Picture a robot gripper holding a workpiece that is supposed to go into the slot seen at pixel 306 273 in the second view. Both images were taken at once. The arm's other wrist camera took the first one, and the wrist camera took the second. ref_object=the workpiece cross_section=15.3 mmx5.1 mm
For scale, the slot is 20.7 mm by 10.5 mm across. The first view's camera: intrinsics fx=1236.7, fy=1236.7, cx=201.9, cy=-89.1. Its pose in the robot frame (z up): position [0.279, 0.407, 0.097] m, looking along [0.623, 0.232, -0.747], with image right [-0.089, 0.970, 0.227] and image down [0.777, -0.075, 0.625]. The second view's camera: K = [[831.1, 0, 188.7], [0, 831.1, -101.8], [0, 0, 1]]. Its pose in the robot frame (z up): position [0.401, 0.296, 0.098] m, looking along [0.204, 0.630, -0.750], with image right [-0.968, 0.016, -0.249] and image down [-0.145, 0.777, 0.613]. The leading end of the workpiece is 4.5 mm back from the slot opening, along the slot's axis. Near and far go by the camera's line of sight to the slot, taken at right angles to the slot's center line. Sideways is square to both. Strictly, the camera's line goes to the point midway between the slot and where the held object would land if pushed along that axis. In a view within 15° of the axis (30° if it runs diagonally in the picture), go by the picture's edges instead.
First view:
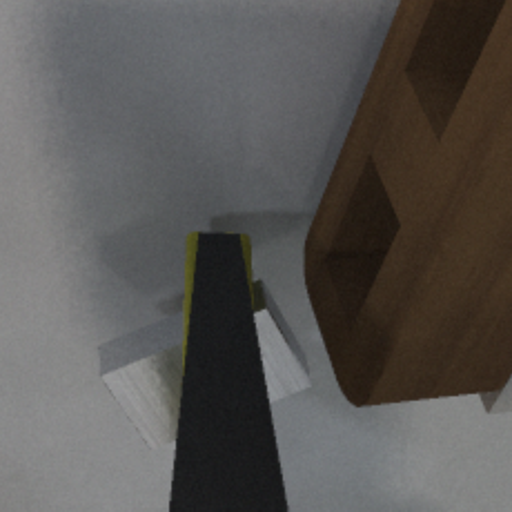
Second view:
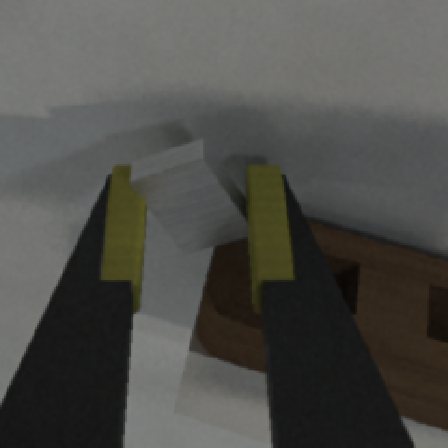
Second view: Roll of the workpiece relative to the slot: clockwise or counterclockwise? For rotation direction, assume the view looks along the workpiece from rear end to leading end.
counterclockwise
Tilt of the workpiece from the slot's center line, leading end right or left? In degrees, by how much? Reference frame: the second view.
right, 34°
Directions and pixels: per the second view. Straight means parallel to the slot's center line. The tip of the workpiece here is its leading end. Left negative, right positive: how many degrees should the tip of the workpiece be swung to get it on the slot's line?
-34°
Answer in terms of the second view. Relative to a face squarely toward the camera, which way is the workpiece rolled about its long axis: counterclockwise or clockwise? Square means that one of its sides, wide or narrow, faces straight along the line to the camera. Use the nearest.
clockwise
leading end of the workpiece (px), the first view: (287, 332)
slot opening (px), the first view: (360, 243)
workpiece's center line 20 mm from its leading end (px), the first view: (146, 389)
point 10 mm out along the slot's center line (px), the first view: (282, 249)
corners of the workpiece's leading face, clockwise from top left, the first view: (262, 278), (306, 355), (313, 385), (268, 307)
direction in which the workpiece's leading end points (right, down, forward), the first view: [0.91, -0.40, -0.10]
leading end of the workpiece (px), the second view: (220, 234)
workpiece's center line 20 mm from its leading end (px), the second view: (173, 170)
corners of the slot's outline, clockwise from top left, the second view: (260, 234), (360, 263), (355, 315), (250, 283)
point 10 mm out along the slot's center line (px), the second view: (316, 249)
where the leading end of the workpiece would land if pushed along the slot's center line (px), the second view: (217, 245)
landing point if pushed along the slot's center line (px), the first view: (320, 329)
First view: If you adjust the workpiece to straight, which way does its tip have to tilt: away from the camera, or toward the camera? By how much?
Away from the camera, 30 degrees
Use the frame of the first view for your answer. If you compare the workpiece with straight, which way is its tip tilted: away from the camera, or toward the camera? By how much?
Toward the camera, 30 degrees
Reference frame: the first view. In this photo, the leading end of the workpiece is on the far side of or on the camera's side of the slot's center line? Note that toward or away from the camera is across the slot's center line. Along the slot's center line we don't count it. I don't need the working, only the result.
far side
